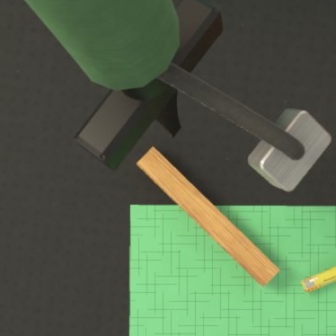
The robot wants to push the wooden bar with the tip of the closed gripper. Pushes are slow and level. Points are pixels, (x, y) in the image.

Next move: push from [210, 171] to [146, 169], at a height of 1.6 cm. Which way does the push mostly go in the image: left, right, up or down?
left

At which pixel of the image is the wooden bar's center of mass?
[207, 216]

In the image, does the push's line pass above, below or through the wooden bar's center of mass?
Above it

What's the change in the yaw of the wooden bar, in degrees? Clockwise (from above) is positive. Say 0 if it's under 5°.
-13
